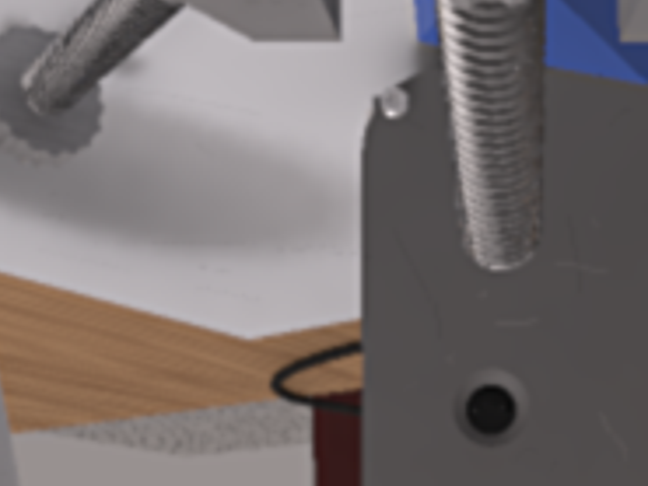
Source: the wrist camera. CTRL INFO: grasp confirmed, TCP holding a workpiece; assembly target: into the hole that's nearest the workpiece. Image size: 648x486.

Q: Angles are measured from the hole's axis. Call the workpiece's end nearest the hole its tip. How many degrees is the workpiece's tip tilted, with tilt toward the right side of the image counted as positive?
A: 2°

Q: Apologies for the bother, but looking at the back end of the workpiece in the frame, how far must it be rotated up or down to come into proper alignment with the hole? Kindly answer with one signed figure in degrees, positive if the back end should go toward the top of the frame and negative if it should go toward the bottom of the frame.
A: -10°

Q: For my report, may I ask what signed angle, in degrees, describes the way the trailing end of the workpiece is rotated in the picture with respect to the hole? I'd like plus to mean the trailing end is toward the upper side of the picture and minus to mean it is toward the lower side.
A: +10°

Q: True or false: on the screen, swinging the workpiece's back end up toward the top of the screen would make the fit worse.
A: True

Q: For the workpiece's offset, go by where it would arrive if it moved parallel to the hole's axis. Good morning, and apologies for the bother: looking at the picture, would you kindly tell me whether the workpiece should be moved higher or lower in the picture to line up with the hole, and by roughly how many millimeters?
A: Lower, by 2.1 mm
